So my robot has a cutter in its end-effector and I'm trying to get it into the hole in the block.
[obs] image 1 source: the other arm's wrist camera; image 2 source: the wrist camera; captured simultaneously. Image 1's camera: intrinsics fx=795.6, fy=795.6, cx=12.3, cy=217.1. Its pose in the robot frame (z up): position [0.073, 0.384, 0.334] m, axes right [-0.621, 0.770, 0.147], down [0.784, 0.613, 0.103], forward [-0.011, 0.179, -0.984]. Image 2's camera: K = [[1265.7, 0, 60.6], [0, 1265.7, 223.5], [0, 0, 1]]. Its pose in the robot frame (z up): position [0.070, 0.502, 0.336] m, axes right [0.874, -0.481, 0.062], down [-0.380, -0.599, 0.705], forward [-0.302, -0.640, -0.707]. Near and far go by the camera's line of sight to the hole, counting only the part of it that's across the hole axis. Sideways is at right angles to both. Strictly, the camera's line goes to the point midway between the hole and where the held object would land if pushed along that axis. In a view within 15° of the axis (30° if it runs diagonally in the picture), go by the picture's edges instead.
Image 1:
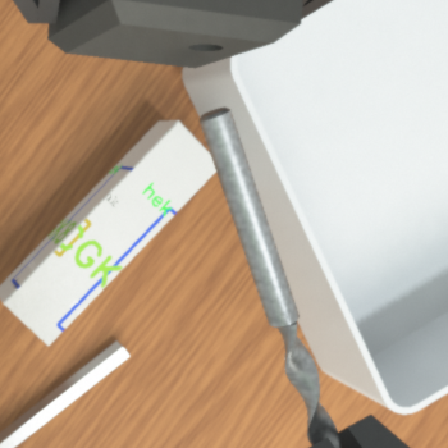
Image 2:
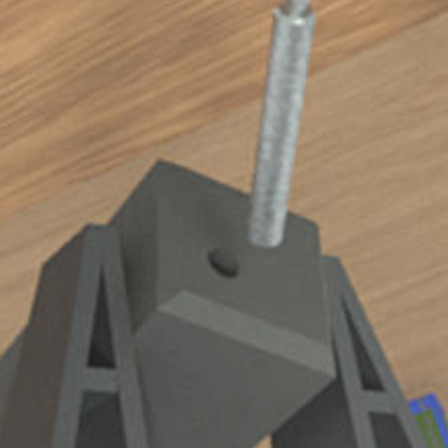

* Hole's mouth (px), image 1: (205, 47)
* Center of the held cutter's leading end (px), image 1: (213, 111)
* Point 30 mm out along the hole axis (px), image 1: (188, 309)
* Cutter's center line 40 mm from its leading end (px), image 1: (317, 420)
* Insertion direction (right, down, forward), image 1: [0.06, -1.00, -0.02]
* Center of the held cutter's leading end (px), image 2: (263, 237)
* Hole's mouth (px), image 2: (223, 263)
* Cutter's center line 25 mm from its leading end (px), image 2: (293, 24)
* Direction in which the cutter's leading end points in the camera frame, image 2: [0.00, 0.74, 0.67]
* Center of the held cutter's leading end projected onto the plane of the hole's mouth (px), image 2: (222, 280)
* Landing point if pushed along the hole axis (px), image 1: (218, 44)
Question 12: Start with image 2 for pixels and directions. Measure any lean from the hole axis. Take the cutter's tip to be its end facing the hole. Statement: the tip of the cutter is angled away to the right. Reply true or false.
true
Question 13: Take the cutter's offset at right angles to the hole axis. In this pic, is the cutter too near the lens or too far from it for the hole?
Too near
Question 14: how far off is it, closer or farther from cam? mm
closer, 2.2 mm
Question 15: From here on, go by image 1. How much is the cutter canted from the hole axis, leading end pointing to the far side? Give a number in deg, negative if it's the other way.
-17.4
